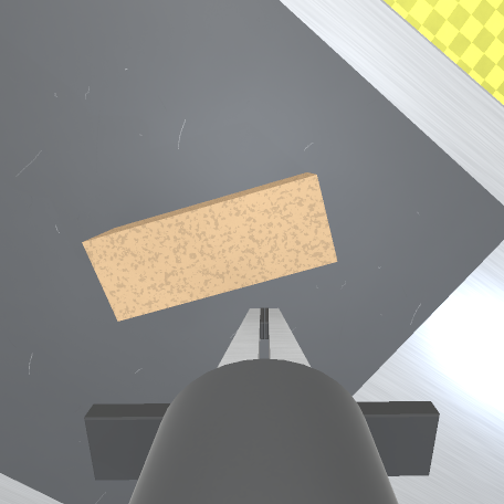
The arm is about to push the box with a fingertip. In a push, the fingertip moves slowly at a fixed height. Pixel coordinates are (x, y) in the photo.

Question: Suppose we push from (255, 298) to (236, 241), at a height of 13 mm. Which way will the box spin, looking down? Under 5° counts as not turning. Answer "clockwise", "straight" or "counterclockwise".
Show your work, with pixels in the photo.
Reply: In the photo, it goes mostly up.
The center of mass is at (216, 243).
The push's line passes right of the center of mass.
Pushing up, right of the center of mass, turns it counterclockwise.
Answer: counterclockwise
